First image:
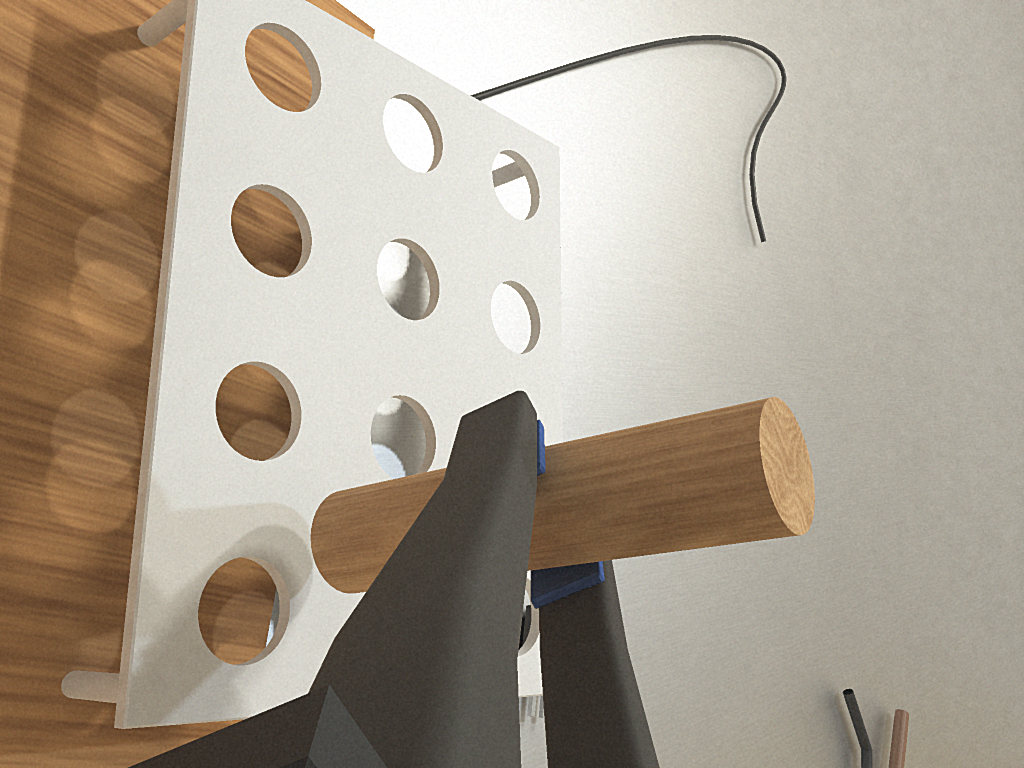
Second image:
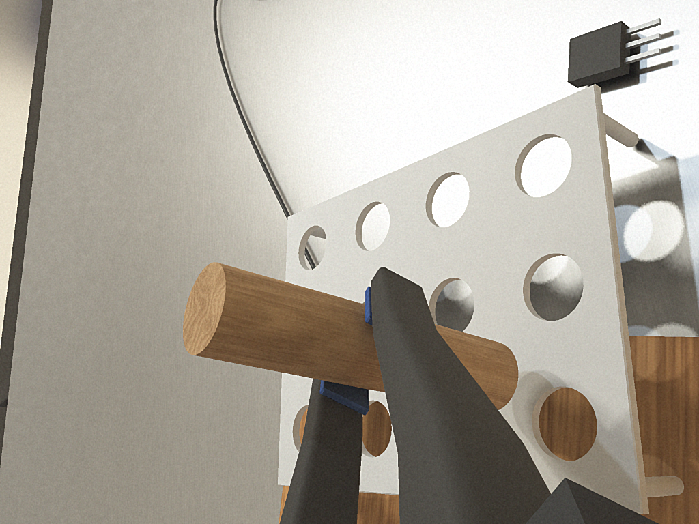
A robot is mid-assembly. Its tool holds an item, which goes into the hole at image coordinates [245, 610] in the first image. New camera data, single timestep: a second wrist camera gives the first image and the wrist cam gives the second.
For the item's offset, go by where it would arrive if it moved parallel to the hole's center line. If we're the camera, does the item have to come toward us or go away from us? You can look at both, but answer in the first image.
toward us
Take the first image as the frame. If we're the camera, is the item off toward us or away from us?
away from us
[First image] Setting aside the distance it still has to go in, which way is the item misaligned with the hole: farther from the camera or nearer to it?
Farther
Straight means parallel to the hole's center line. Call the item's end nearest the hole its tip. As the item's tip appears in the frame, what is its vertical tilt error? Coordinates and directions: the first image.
Tip tilted down
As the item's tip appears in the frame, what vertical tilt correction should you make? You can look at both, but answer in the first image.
Tip tilted up
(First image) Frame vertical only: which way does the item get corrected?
Toward the bottom
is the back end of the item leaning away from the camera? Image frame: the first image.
yes
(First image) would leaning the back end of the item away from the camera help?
no
